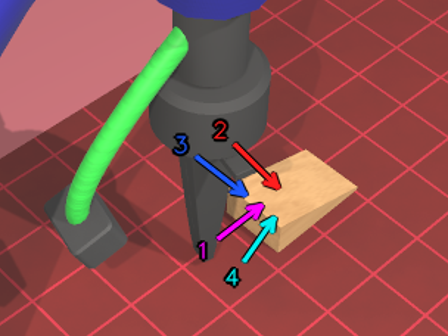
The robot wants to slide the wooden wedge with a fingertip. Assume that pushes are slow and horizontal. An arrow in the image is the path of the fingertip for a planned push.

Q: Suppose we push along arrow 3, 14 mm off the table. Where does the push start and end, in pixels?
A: From [197, 157] to [244, 194]

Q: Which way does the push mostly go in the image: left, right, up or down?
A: right

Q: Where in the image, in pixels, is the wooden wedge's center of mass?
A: [282, 200]

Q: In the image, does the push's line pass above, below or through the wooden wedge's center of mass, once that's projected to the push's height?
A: Below it

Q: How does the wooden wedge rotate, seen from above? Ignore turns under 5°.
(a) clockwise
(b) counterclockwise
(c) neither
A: b
